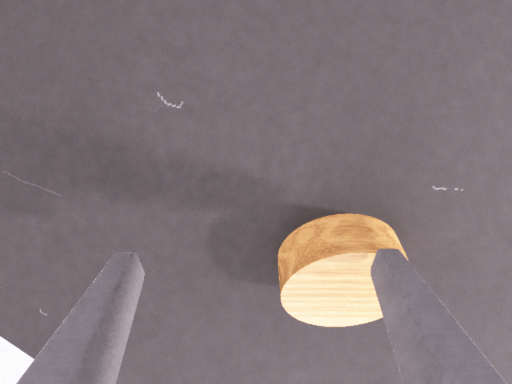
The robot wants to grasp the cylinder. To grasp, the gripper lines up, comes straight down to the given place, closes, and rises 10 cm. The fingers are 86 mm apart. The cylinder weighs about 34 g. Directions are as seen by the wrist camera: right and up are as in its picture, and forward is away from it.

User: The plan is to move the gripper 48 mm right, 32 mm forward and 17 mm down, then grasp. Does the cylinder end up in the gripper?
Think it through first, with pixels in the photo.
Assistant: Open fingertips: (267, 282) and (448, 279)
Their height above the table: 11 mm
Way in: clear.
The fingers overlap it by 10 mm from their tips.
Width at the pads: 58 mm
Once gripped, the pads press on it head-on.
Weight: about 34 g
Center of mass: (341, 274), 5 mm horizontally from the middle of where it's gripped
The pads can hold that.
Answer: Yes.

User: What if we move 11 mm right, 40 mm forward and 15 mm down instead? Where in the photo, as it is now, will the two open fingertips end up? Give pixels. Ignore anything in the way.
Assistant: (192, 273) and (364, 271)

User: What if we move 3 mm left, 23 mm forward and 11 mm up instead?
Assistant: (154, 225) and (347, 222)
